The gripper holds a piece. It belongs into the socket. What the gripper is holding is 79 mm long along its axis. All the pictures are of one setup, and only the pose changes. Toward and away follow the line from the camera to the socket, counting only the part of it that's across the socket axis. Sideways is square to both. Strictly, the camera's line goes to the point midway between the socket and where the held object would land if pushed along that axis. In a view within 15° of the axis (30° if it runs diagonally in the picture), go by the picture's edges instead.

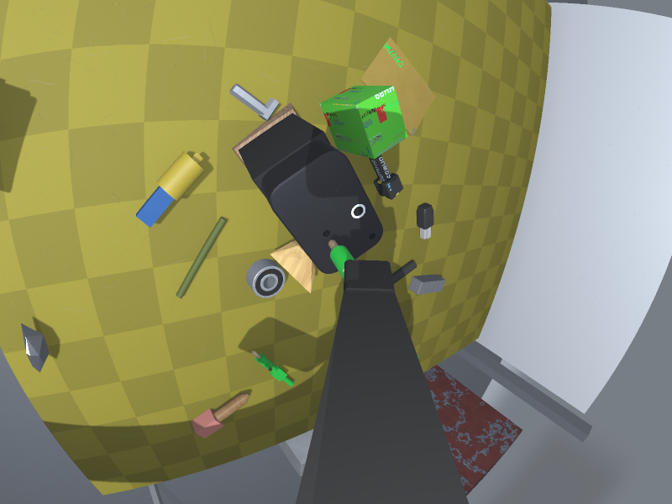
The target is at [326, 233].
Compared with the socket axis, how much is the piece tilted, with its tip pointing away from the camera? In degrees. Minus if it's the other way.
5

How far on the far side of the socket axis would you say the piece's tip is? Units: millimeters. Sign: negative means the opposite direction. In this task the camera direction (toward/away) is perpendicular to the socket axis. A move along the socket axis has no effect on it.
-2

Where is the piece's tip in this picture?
[331, 242]

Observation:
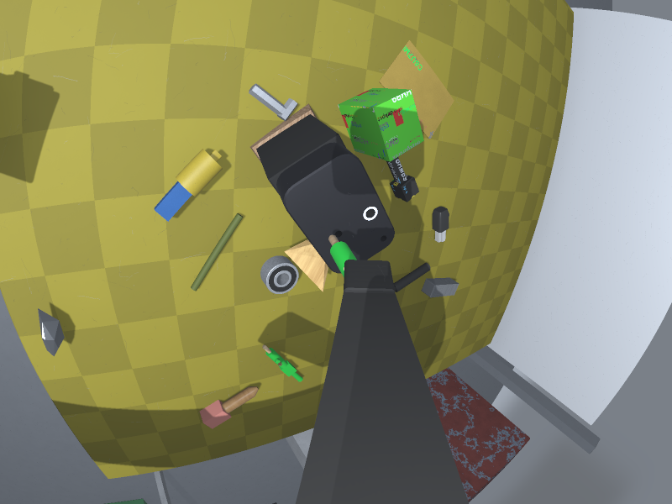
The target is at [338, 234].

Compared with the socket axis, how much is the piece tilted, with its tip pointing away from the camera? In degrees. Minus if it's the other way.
0

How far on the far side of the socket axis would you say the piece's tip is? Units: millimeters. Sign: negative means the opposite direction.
-9

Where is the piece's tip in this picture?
[331, 237]

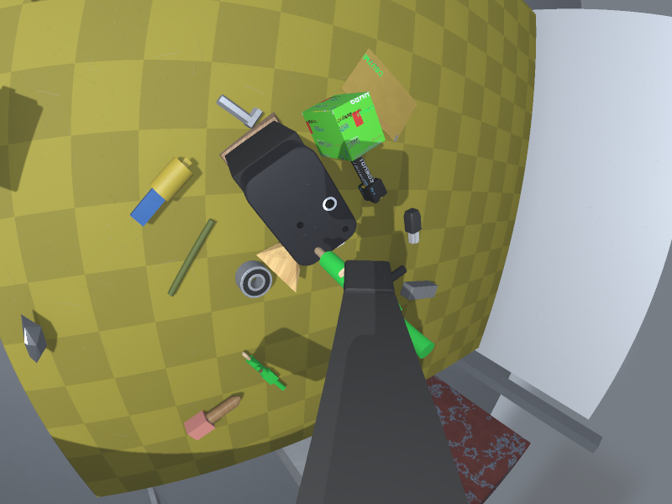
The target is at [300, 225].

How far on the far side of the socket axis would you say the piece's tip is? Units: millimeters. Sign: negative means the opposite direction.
1

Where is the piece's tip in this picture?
[317, 249]
